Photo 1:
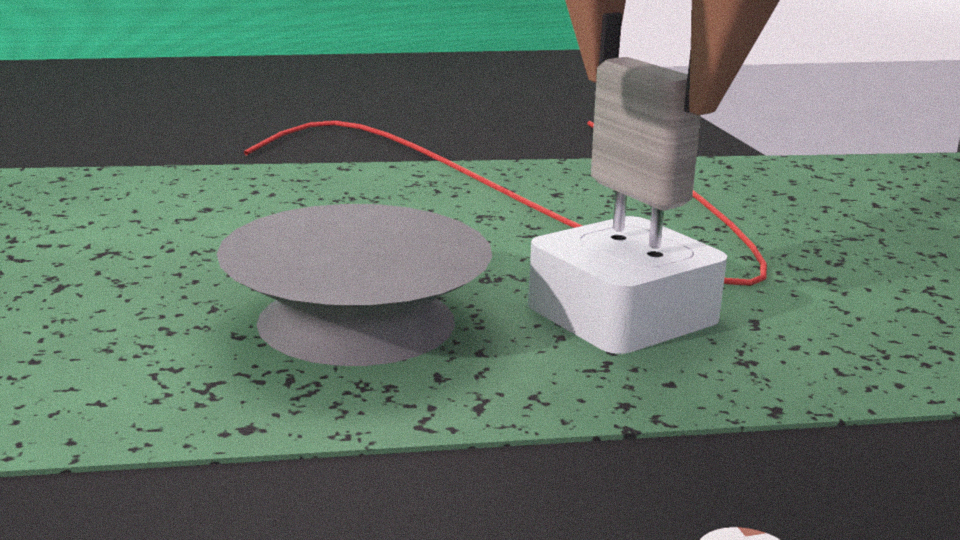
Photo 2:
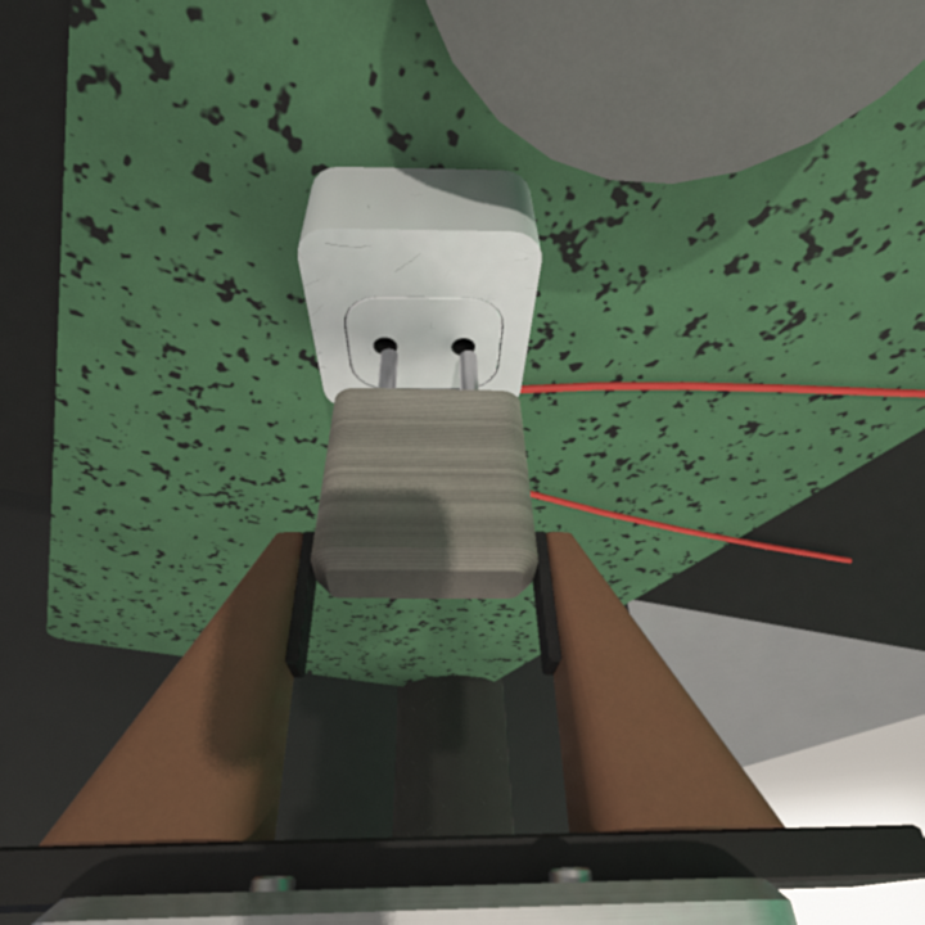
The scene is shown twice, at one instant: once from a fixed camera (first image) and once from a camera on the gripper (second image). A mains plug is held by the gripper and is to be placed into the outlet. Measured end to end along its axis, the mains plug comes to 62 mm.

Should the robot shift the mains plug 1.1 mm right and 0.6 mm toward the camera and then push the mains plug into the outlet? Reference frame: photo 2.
Not yet. That move goes the wrong way. Shift the mains plug 1.1 mm left and 0.6 mm toward the camera. Then push it straight in.
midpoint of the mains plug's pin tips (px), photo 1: [636, 238]
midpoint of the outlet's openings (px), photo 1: [636, 245]
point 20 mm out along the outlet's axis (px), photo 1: [641, 192]
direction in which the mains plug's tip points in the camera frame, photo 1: [-0.02, 0.92, 0.40]
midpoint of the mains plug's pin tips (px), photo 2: [428, 355]
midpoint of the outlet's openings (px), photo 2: [424, 346]
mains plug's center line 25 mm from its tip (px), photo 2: [427, 432]
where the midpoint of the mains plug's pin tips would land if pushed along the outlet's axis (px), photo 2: [428, 348]
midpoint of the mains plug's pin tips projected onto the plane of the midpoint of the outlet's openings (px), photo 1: [635, 244]
